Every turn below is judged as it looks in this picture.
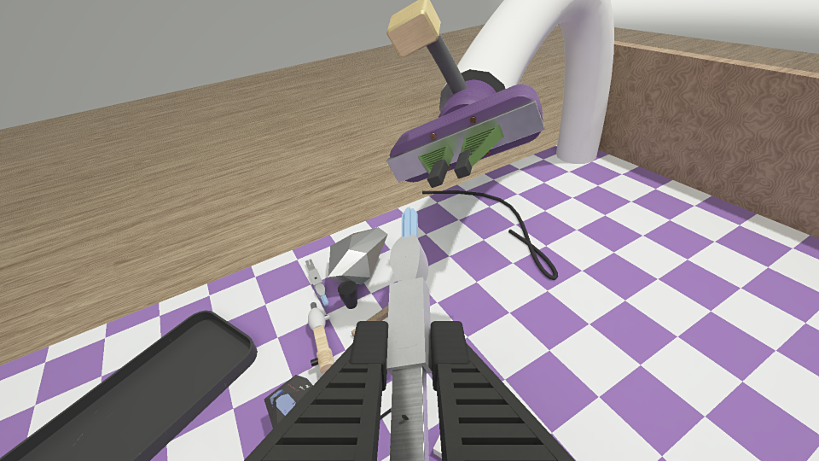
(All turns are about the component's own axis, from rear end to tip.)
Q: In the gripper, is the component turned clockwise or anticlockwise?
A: anticlockwise

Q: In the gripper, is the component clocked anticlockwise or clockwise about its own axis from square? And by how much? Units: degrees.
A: 19.1° anticlockwise
